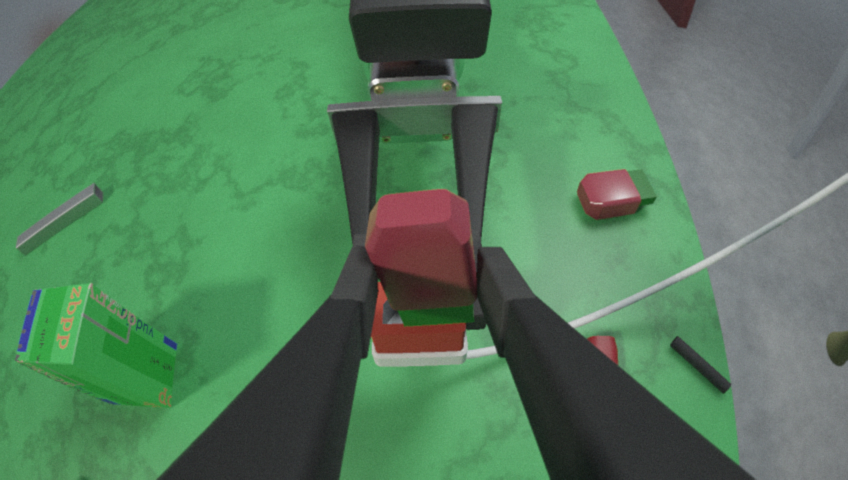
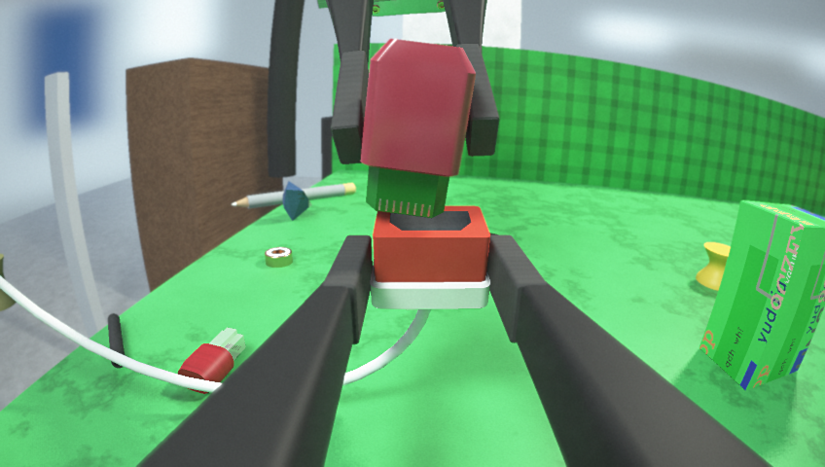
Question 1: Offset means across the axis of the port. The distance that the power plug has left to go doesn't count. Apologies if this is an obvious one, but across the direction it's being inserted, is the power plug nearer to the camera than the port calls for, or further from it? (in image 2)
further
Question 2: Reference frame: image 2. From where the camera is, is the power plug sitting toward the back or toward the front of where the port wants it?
back
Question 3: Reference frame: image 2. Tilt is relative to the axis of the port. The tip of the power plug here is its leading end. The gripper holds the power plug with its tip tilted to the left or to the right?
The tip is tilted to the left.
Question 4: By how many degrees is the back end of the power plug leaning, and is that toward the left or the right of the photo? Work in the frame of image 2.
7°, toward the right.
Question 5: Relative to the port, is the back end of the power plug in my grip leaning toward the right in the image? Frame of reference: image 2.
Yes
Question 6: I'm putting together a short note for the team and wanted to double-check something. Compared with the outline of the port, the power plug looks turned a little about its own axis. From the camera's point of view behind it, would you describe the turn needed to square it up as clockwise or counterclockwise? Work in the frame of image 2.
Counterclockwise
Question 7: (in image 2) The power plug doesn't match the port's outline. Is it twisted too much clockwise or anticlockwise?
clockwise
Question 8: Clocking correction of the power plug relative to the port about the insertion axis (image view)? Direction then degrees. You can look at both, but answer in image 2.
CCW 2 deg
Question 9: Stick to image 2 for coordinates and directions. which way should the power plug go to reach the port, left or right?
right
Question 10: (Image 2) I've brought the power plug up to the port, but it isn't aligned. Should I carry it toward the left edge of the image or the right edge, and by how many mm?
The right edge, 7.6 mm
